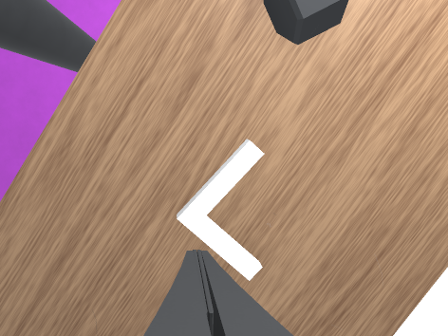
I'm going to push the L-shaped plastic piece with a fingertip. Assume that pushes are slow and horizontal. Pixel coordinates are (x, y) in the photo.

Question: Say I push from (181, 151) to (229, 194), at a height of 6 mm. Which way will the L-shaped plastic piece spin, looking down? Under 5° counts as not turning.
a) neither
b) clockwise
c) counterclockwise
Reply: b
